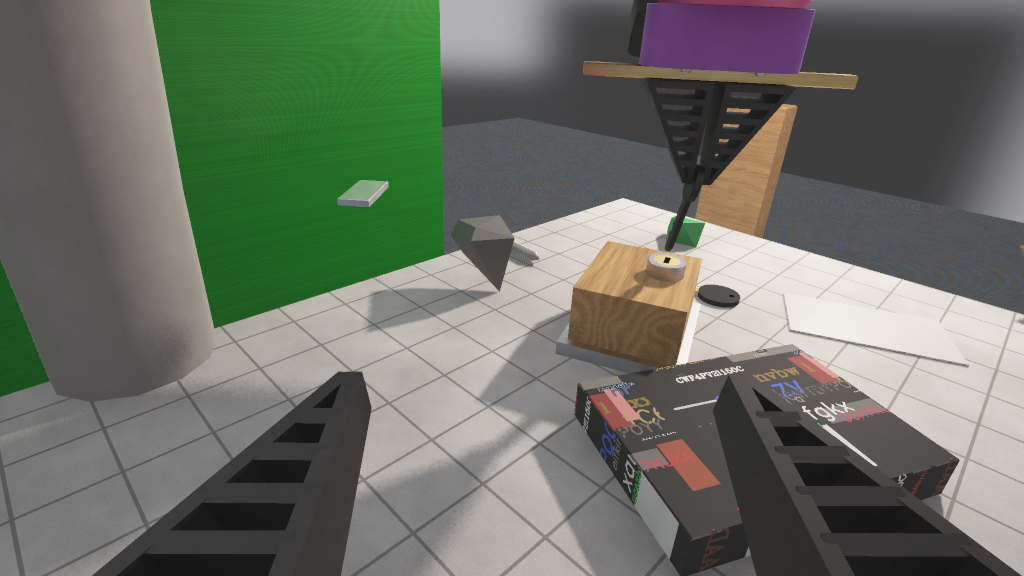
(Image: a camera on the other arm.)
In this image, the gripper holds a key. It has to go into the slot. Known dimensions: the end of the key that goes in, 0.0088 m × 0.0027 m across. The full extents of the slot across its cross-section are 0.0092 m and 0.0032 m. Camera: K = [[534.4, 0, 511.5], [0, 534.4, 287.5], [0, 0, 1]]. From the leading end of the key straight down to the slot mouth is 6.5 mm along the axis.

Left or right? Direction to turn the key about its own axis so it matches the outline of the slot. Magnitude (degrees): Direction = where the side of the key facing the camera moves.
Hard to tell from this view: somewhere between 31° left and 2° left. I'd look again from closer, or from another side.
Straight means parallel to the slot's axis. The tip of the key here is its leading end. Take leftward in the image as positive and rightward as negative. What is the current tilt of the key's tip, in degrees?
10°
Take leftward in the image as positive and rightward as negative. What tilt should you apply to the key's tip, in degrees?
-10°
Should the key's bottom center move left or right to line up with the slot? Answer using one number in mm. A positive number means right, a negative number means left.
1.0
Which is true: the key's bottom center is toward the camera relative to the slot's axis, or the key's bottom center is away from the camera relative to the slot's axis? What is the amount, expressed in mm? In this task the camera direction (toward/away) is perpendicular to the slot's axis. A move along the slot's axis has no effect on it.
Toward, 0.8 mm
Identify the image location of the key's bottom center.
(667, 250)
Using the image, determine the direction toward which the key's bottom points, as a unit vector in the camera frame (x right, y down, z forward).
[-0.22, 0.86, 0.46]
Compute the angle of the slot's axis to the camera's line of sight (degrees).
68°
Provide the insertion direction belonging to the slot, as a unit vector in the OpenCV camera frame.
[-0.04, 0.89, 0.45]
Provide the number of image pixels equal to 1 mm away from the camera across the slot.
0.7
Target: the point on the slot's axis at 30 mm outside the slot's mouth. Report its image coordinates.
(676, 210)
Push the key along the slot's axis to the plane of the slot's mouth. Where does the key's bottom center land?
(665, 260)
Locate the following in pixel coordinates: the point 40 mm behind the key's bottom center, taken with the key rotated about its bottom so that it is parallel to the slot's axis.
(679, 180)
